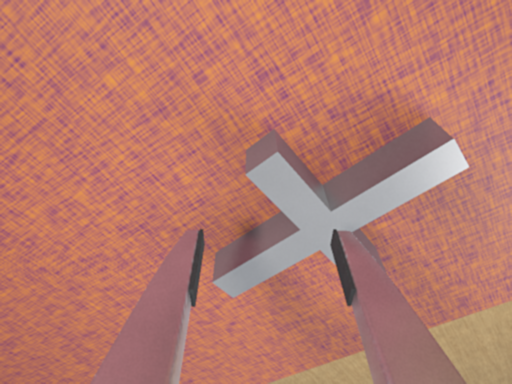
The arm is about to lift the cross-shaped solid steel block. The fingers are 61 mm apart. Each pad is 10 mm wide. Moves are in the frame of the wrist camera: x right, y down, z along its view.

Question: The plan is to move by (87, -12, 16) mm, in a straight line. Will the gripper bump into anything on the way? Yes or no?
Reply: No

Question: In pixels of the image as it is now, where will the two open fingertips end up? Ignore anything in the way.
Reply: (373, 210) and (487, 210)

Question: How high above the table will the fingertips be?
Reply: 34 mm
